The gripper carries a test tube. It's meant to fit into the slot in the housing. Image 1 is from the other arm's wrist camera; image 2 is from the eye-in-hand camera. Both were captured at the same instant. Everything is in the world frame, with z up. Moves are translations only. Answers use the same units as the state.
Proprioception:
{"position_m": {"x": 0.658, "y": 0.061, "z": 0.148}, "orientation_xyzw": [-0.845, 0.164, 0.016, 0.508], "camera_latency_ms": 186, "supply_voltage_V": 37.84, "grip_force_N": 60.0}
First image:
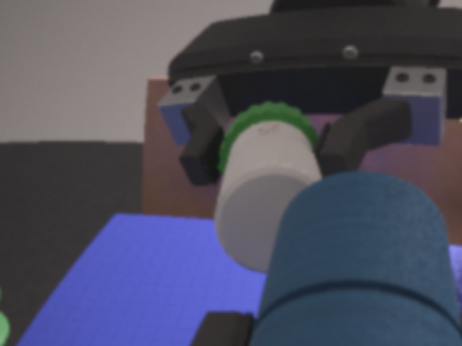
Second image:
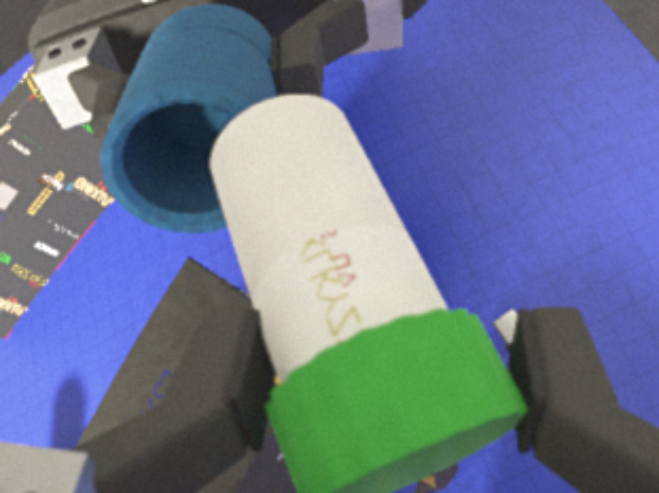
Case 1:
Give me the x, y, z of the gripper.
{"x": 0.658, "y": 0.061, "z": 0.148}
